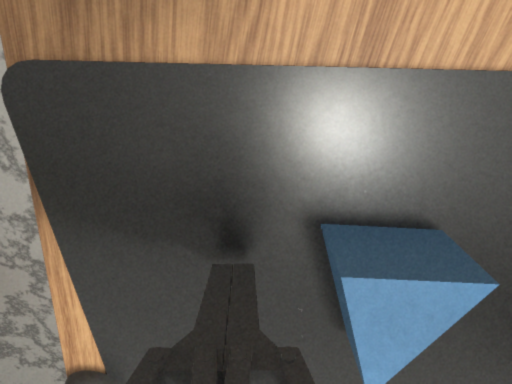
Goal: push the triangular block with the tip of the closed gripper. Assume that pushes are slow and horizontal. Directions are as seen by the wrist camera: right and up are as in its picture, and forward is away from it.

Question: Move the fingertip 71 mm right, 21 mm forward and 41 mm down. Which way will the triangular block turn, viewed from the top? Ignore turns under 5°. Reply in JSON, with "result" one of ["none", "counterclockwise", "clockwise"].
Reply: {"result": "counterclockwise"}
